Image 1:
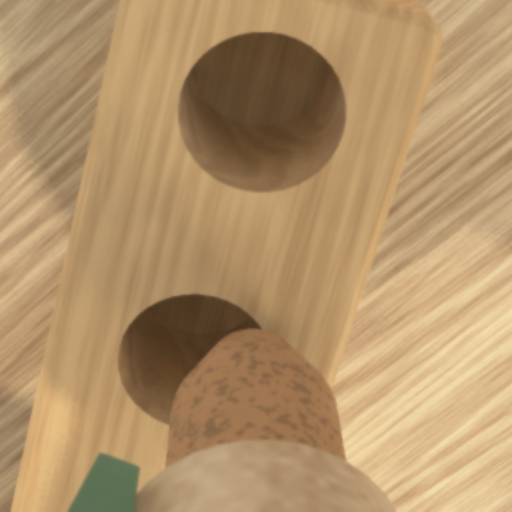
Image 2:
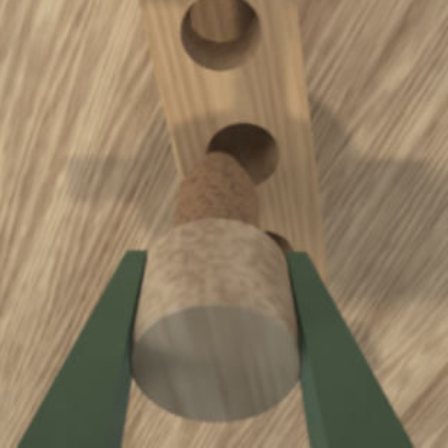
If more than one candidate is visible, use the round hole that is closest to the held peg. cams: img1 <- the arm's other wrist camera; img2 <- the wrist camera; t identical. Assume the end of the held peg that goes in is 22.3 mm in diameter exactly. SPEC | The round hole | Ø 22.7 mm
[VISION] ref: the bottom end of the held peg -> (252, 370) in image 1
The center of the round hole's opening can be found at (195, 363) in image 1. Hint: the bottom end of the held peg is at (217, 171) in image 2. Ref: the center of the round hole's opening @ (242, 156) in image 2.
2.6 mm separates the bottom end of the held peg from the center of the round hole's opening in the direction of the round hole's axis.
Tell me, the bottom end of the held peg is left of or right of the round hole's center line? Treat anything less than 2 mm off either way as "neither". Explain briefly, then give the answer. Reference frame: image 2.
Tip at (217, 171), round hole at (242, 156)
Gap along the axis ≈ 2.6 mm
Pushed straight in, it lands at (217, 166)
Its miss has a component of 25.2 px left
Scale that way ≈ 3.26 px/mm
Offset = 25.2 / 3.26 = 7.7 mm
Final answer: left
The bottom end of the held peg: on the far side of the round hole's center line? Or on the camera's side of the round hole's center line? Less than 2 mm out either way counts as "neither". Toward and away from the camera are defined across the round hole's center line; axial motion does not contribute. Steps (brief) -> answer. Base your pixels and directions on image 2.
Image 2: tip at (217, 171), round hole at (242, 156)
Image 1: tip at (252, 370), round hole at (195, 363)
Let g be the gap along the axis, d the offset away from image 2's camera, and s the offset to the right in image 2
s ≈ -7.7 mm
In image 2 it looks 3.9 mm out along the axis: 0.49 g + 0.87 d + 0.04 s = 3.9
In image 1 it looks 0.3 mm out along the axis: 0.51 g - 0.83 d - 0.23 s = 0.3
Solving: g = 2.6 mm, d = 3.4 mm
Final answer: far side
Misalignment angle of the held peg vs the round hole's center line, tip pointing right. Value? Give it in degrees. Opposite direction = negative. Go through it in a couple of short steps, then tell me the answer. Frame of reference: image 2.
Tip at (217, 171)
50 mm back along its center line: (216, 299)
If it were straight, that would be at (217, 292)
The difference has a component of 1.9 px left
At about 4.65 px/mm, that's 1.9 / 4.65 = 0.4 mm
Its back end leans asin(0.4 / 50) = 0° that way
Final answer: 0
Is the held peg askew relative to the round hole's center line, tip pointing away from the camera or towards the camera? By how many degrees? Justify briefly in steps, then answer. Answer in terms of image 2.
Tip at (217, 171)
50 mm back along its center line: (216, 299)
If it were straight, that would be at (217, 292)
The difference has a component of 6.8 px away from the camera
At about 3.64 px/mm, that's 6.8 / 3.64 = 1.9 mm
Its back end leans asin(1.9 / 50) = 2° that way, so its tip points towards the camera
Final answer: 2° towards
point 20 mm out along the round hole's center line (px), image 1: (187, 443)
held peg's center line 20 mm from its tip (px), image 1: (255, 449)
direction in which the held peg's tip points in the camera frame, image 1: [-0.02, -0.32, 0.95]
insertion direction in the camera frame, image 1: [0.00, -0.35, 0.94]
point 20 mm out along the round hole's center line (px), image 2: (245, 192)
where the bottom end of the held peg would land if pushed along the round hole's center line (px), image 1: (252, 361)
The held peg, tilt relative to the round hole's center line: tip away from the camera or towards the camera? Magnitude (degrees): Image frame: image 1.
2° away
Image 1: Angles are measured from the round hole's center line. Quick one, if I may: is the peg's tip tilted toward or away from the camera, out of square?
Away
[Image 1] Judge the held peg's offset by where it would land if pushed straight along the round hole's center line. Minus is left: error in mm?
8.4 mm
